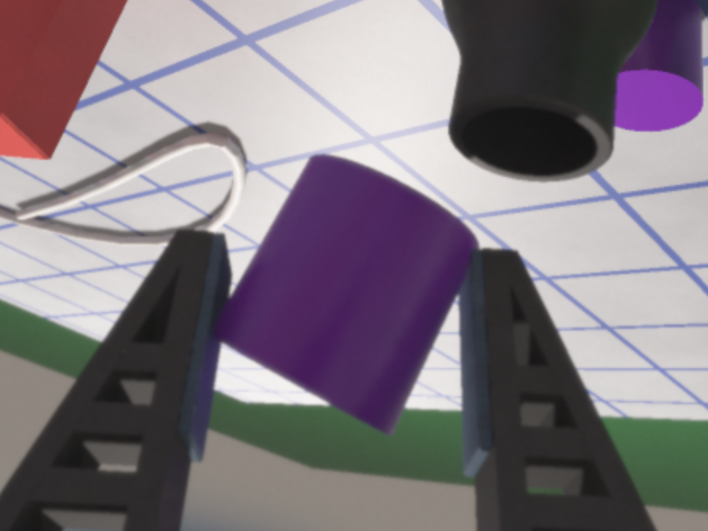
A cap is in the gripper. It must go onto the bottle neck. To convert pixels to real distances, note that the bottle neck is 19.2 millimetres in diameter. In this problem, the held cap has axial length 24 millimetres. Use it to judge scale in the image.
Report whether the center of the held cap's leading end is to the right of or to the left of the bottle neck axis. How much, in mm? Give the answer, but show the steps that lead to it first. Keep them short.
Leading end at [393, 203], bottle neck at [528, 143]
Gap along the axis ≈ 6.5 mm
Pushed straight on, it lands at [402, 158]
Its miss has a component of 121.3 px to the left
Scale that way ≈ 8.17 px/mm
Offset = 121.3 / 8.17 = 14.8 mm
Answer: Left, 14.8 mm

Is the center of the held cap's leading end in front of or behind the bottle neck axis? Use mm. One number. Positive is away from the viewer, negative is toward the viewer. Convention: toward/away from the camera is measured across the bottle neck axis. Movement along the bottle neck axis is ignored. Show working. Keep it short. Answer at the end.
Leading end at [393, 203], bottle neck at [528, 143]
Gap along the axis ≈ 6.5 mm
Pushed straight on, it lands at [402, 158]
Its miss has a component of 35.5 px away from the viewer
Scale that way ≈ 4.0 px/mm
Offset = 35.5 / 4.0 = 8.9 mm
Answer: +8.9

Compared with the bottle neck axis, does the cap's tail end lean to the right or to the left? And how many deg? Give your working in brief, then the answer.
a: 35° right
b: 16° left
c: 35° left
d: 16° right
Leading end at [393, 203]
20 mm back along its center line: [315, 352]
If it were straight, that would be at [359, 363]
The difference has a component of 48.3 px to the left
At about 8.71 px/mm, that's 48.3 / 8.71 = 5.5 mm
Its tail end leans asin(5.5 / 20) = 16° that way, so its leading end points to the right
Answer: b

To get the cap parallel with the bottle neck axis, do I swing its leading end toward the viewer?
No
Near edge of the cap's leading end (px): [385, 172]
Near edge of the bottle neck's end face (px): [542, 99]
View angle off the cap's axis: 77°
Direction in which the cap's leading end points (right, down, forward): [0.46, -0.83, 0.32]
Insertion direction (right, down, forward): [0.20, -0.83, 0.52]
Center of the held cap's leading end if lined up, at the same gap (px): [522, 192]
